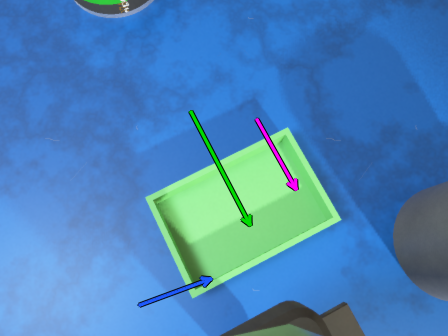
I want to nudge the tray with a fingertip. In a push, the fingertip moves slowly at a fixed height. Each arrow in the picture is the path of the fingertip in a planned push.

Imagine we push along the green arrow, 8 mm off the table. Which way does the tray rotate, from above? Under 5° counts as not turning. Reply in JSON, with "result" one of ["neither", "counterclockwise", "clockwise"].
{"result": "neither"}
